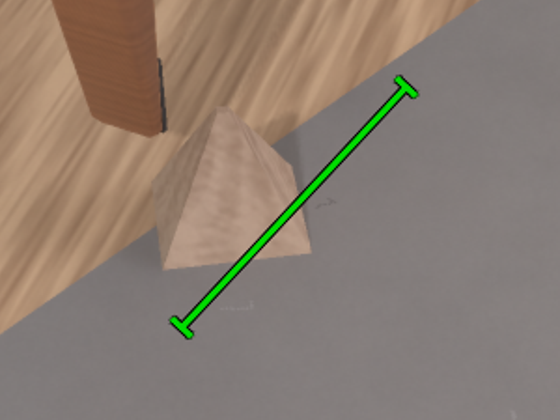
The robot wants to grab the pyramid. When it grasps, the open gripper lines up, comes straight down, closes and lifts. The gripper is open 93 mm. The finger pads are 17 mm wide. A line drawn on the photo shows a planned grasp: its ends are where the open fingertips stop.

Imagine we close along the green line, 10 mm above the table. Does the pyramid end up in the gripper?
No.
